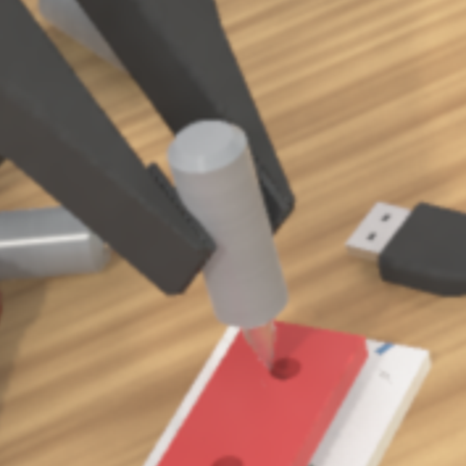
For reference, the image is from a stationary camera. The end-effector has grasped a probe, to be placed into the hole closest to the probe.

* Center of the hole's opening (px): (285, 368)
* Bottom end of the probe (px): (269, 368)
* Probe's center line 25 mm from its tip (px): (240, 266)
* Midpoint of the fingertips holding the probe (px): (234, 252)
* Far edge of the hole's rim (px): (282, 357)
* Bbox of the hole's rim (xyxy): [269, 357, 301, 380]
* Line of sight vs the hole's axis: 48°
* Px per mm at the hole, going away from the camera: 3.5
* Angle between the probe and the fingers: 52°
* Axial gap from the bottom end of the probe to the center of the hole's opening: 1 mm
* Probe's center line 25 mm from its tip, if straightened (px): (245, 269)
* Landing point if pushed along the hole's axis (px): (271, 373)
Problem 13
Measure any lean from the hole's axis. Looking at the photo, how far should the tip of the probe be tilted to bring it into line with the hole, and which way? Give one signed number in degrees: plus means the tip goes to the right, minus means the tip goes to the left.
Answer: -2°
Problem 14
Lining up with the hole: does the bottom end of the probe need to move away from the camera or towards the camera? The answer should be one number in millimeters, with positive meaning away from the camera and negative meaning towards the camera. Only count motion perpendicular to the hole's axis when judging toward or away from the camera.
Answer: 0
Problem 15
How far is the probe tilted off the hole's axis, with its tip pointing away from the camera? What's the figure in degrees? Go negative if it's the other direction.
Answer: -3
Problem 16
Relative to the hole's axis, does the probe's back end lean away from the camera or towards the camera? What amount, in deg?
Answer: 3° away
